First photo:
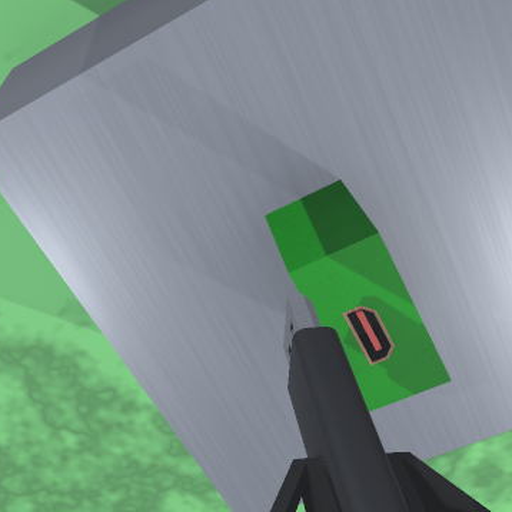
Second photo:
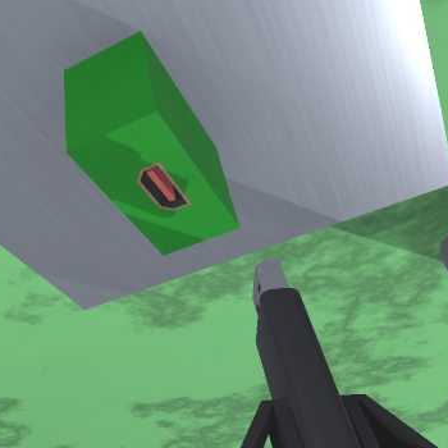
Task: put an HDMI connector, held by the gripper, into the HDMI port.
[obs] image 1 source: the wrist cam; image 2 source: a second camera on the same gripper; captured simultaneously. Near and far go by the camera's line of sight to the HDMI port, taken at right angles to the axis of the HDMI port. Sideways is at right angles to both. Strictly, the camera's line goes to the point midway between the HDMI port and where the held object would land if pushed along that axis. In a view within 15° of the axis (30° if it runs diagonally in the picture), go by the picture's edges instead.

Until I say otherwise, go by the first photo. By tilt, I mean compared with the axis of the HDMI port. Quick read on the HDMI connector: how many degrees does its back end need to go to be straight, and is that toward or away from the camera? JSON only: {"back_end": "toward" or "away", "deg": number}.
{"back_end": "toward", "deg": 11}

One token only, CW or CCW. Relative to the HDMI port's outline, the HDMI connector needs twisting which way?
CCW

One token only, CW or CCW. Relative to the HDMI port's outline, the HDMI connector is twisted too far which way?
CW

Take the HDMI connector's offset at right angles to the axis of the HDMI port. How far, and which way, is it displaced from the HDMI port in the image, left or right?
11.7 mm left

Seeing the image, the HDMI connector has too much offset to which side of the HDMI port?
The left

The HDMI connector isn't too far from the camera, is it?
No, it isn't.

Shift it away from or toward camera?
Away
